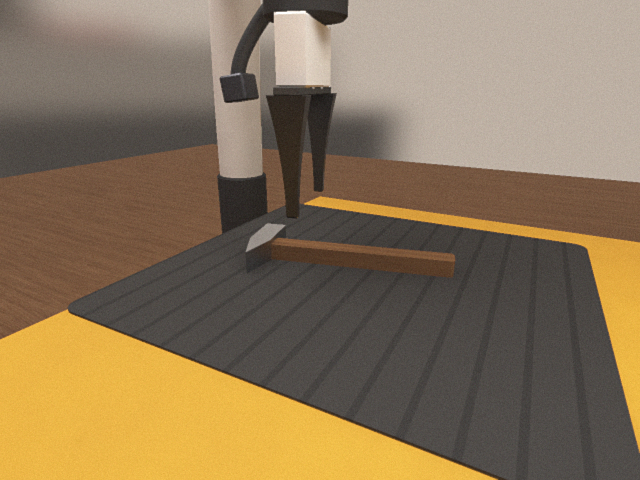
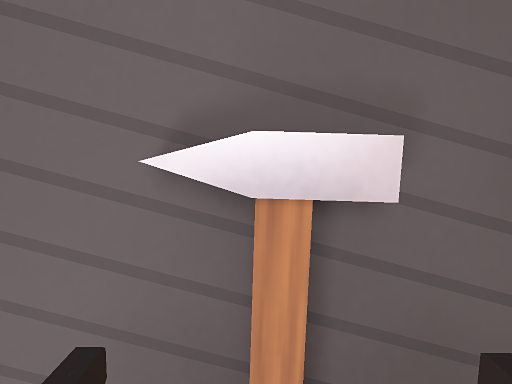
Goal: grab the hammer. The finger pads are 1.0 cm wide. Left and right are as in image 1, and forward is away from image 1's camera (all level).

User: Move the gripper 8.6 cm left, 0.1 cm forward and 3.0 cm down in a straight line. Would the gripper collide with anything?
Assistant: No.
